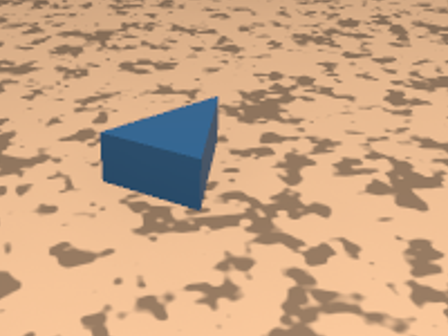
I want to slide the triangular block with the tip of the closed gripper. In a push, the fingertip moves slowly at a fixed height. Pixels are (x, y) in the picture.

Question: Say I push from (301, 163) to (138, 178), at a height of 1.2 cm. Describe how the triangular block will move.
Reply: It slides, and turns clockwise by about 55° (seen from above).
